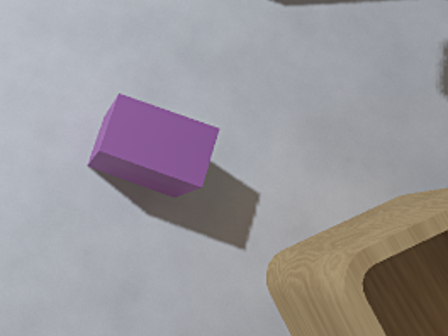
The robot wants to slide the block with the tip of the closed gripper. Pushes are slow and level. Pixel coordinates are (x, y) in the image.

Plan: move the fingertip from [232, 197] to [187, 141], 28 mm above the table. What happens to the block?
It slides, and turns counterclockwise by about 30° (seen from above).
